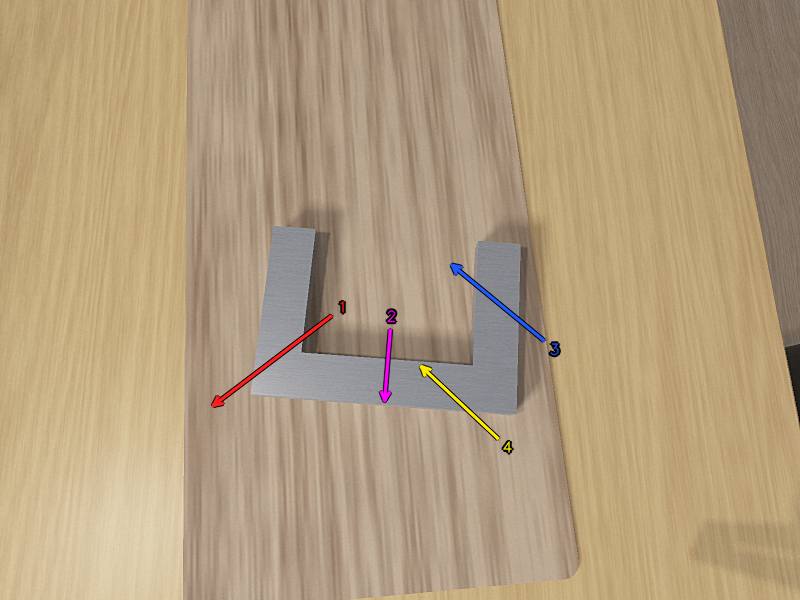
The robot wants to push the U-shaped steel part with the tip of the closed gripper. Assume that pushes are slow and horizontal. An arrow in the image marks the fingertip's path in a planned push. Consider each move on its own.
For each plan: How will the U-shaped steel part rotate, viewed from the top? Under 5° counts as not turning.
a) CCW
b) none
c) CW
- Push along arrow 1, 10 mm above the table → a
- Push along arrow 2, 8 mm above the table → b
